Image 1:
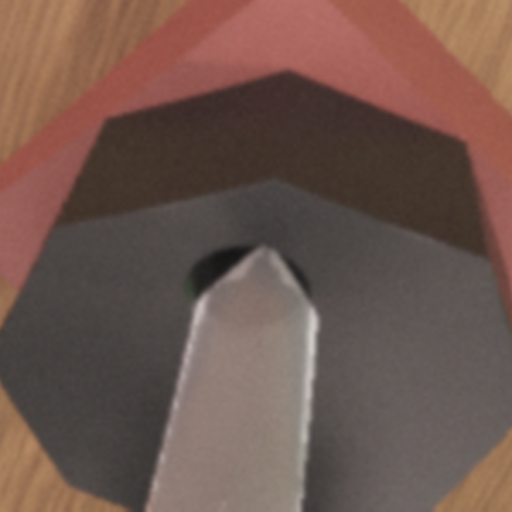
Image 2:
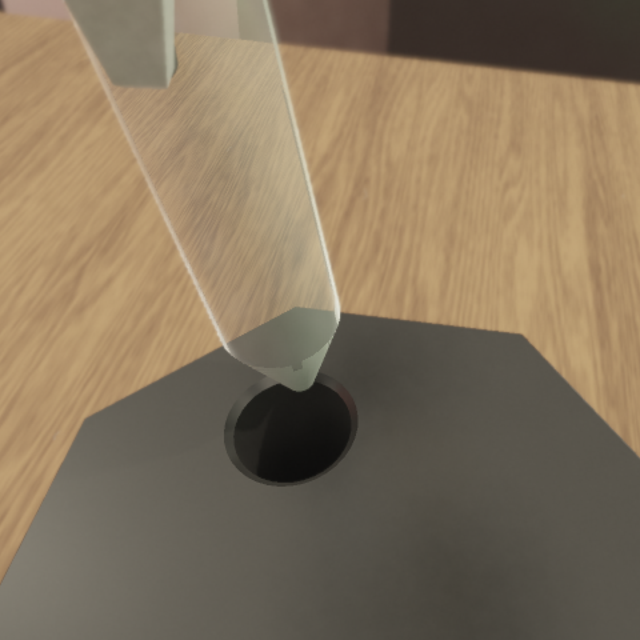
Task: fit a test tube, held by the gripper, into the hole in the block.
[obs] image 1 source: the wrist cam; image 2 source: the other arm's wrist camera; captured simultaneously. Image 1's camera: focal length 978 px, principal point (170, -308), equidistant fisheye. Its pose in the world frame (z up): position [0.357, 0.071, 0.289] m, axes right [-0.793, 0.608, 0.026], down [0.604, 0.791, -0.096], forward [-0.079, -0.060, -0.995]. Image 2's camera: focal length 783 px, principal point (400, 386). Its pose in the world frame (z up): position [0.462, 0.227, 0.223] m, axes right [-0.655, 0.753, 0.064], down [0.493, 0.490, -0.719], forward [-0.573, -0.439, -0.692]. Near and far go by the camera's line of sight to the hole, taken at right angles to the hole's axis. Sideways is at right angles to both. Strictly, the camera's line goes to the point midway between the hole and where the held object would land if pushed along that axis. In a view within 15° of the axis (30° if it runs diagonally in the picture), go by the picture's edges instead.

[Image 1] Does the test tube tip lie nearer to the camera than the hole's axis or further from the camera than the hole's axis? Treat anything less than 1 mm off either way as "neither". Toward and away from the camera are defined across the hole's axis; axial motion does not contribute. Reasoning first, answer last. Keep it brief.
Image 1: tip at (264, 258), hole at (247, 292)
Image 2: tip at (300, 379), hole at (290, 425)
Let g be the gap along the axis, d the offset away from image 1's camera, and s the offset to the right in image 1
s ≈ 2.1 mm
In image 1 it looks -6.9 mm out along the axis: 0.65 g + 0.76 d - 0.01 s = -6.9
In image 2 it looks 6.9 mm out along the axis: 0.55 g - 0.8 d - 0.23 s = 6.9
Solving: g = 0.1 mm, d = -9.1 mm
So: nearer

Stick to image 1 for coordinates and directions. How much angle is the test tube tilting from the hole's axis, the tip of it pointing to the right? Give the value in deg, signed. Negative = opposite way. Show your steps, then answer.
Tip at (264, 258)
50 mm back along its center line: (232, 461)
If it were straight, that would be at (232, 461)
The difference has a component of 0.0 px to the left
At about 7.25 px/mm, that's 0.0 / 7.25 = 0.0 mm
Its tail end leans asin(0.0 / 50) = 0° that way
So: 0

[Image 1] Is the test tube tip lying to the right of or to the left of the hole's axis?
right
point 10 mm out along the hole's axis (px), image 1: (241, 327)
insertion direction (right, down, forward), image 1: [0.17, -0.09, 0.98]
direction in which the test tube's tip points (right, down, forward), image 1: [0.17, -0.09, 0.98]
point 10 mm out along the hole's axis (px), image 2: (278, 393)
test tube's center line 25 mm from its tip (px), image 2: (268, 287)
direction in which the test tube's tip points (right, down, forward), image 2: [0.09, 0.55, 0.83]
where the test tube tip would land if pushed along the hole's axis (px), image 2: (300, 380)
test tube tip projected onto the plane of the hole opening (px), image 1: (264, 258)
